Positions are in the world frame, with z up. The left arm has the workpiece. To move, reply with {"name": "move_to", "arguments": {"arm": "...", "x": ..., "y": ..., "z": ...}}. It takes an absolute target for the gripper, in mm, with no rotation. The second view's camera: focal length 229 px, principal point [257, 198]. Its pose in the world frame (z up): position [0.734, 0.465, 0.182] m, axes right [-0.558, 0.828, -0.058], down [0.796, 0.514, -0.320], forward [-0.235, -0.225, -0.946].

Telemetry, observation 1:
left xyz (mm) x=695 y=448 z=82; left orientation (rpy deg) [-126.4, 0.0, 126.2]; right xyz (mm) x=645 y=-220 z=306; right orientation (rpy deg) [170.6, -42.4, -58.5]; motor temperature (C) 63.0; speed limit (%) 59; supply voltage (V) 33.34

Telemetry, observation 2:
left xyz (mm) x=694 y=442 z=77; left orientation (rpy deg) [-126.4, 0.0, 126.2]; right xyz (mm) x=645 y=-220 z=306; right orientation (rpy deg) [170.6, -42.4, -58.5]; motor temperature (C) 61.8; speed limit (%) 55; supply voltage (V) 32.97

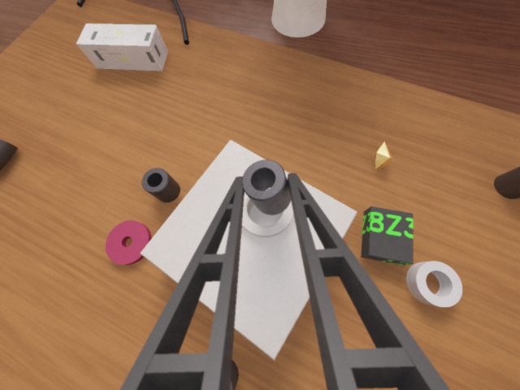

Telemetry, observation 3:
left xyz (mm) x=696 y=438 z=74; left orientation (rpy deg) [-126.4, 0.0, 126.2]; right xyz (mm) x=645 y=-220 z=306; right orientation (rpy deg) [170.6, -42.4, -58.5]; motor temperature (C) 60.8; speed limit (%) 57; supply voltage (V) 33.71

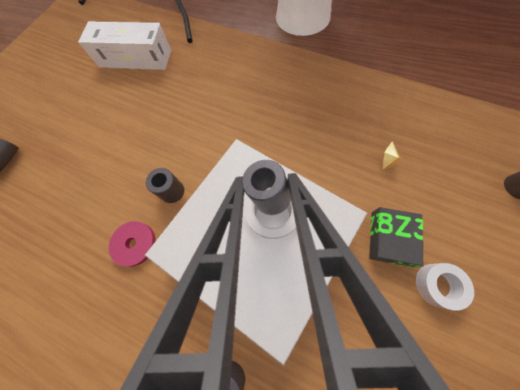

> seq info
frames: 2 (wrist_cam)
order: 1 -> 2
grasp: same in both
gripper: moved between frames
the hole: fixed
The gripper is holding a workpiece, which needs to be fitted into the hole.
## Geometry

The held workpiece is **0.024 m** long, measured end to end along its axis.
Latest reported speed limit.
57%
